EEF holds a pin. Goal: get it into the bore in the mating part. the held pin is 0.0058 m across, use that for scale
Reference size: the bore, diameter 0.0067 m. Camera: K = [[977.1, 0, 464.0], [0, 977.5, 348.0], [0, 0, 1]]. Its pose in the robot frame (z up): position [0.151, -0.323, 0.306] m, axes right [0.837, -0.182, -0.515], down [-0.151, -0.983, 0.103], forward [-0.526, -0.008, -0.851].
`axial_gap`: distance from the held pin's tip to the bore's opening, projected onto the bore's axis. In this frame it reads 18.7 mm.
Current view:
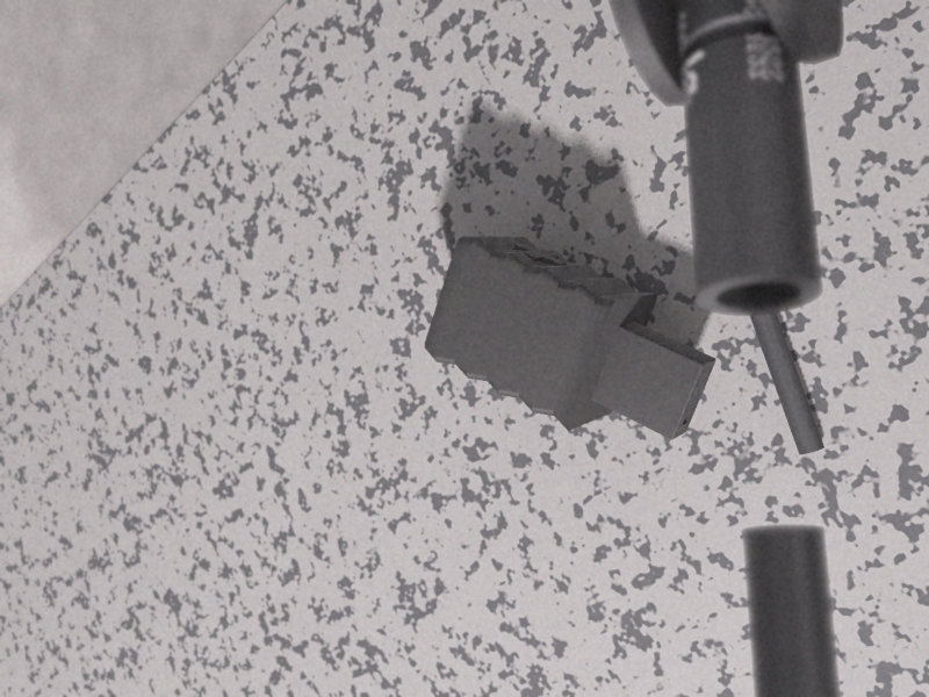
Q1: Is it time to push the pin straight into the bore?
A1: Yes. It's lined up and straight, so push it straight in.
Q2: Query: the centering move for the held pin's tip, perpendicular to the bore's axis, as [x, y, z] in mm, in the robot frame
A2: [-0.4, 0.0, 0.0]
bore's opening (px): [758, 296]
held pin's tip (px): [782, 529]
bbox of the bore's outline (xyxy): [715, 281, 801, 309]
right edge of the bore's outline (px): [802, 292]
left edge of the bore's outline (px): [715, 299]
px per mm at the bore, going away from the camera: 4.0
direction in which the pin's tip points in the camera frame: [0.01, -0.96, 0.29]
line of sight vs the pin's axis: 84.0°
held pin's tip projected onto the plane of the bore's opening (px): [762, 295]
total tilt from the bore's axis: 0.0°
